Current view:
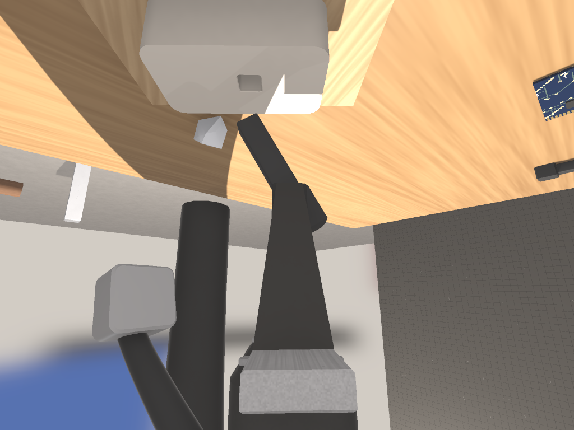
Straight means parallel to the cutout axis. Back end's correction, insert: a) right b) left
b
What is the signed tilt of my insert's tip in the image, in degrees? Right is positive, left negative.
-29°
